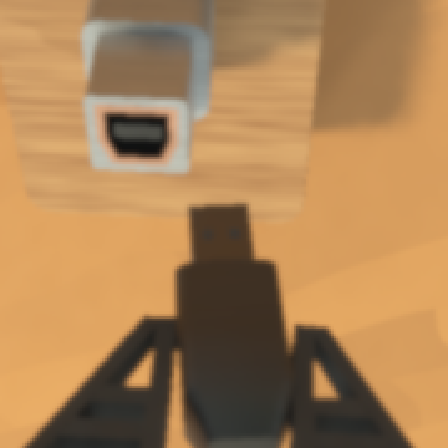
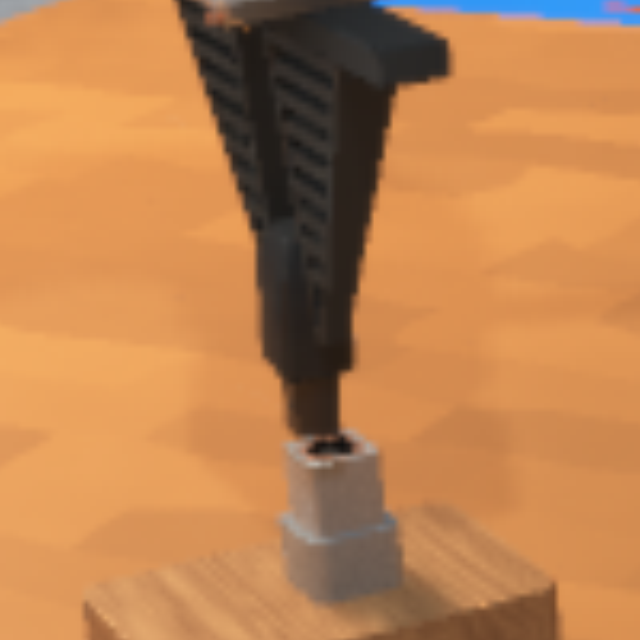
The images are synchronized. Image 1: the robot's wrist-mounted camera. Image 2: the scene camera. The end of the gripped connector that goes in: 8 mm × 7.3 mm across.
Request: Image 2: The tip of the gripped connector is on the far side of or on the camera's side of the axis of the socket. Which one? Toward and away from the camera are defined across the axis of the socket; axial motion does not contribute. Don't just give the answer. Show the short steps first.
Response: Image 2: tip at x=311, y=428, socket at x=330, y=448
Image 1: tip at x=217, y=222, socket at x=137, y=136
Let g be the gap along the axis, d the offset away from image 2's camera, and s the offset to the right in image 2
s ≈ -2.8 mm
In image 2 it looks 3.5 mm out along the axis: 0.94 g + 0.34 d = 3.5
In image 1 it looks 12.2 mm across the axis (right is positive): -0.99 d + 0.17 s = 12.2
Solving: g = 8.4 mm, d = -12.8 mm
So: Camera's side
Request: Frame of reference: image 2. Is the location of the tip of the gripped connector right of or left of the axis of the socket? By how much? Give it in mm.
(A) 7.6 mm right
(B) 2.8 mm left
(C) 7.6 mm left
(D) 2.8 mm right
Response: B
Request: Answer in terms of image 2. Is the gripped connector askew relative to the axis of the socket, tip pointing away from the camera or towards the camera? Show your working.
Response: If it were straight, the gripped connector would be seen about 70° from end-on
It's seen about 63° from end-on
Its rear end leans 70 - 63 = 7° towards the camera, so its tip points away from the camera
So: Away
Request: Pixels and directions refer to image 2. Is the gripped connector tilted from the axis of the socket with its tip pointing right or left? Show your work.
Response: Tip at x=311, y=428
20 mm back along its center line: x=305, y=319
If it were straight, that would be at x=298, y=314
The difference has a component of 6.3 px right
At about 6.12 px/mm, that's 6.3 / 6.12 = 1.0 mm
Its rear end leans asin(1.0 / 20) = 3° that way, so its tip points left
So: Left
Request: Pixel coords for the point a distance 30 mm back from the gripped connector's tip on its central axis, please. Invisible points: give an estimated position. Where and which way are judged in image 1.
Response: x=237, y=407
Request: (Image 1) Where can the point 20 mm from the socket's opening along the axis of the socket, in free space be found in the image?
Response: x=121, y=247
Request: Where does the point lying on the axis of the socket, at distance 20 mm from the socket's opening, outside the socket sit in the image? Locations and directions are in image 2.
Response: x=318, y=336
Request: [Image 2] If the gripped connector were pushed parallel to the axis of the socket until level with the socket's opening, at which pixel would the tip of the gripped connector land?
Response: x=317, y=476
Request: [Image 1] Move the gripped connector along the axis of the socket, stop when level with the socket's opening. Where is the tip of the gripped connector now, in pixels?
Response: x=220, y=177
